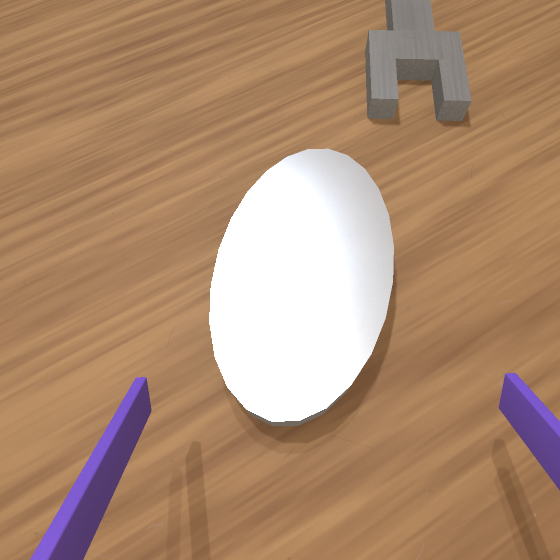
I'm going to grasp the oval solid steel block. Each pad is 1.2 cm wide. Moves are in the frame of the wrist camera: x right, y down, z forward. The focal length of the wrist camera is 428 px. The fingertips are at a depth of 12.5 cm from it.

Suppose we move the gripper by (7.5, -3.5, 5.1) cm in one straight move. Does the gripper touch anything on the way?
Yes.

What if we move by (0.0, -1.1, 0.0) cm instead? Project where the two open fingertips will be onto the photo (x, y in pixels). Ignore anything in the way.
(150, 356) and (500, 352)

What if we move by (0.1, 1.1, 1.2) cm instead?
(164, 418) and (483, 415)

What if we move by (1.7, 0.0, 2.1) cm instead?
(217, 377) and (517, 373)

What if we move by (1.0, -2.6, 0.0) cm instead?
(183, 303) and (534, 298)
